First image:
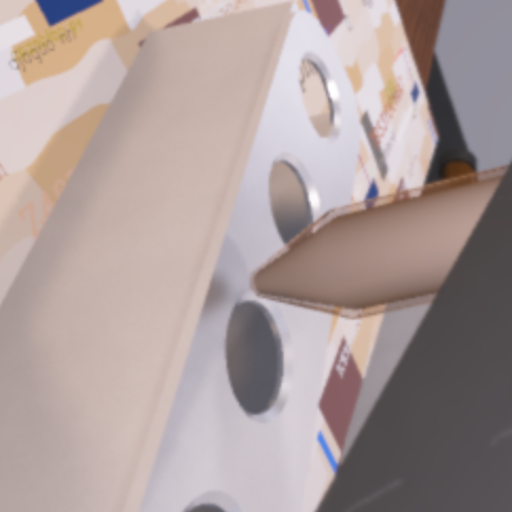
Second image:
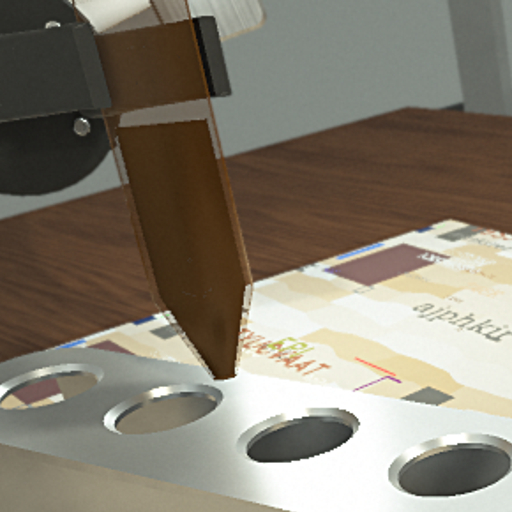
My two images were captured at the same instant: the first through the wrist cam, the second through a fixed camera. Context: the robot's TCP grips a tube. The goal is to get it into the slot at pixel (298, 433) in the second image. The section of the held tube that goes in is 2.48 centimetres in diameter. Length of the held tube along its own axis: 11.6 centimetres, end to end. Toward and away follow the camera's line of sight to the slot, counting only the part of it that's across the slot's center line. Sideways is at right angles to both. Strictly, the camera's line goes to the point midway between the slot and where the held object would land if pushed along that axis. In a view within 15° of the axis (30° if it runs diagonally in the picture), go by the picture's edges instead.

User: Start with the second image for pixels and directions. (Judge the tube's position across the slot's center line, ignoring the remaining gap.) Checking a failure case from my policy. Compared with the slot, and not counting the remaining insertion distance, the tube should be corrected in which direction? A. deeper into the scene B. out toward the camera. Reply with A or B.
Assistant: B
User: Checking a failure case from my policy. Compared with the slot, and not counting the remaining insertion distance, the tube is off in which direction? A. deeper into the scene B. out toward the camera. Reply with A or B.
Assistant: A
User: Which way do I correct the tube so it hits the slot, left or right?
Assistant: right
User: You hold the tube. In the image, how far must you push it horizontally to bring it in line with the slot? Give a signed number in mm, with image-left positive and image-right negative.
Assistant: -13.3 mm
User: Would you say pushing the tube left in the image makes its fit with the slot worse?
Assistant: Yes
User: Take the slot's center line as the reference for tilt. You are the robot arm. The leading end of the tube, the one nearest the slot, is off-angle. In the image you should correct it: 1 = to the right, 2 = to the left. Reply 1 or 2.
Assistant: 1
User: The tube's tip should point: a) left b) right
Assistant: b
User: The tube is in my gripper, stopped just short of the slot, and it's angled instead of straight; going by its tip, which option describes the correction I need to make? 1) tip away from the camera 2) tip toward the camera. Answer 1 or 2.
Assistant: 1
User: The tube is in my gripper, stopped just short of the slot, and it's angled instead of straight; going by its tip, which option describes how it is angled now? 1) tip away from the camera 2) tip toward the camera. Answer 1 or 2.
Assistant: 2
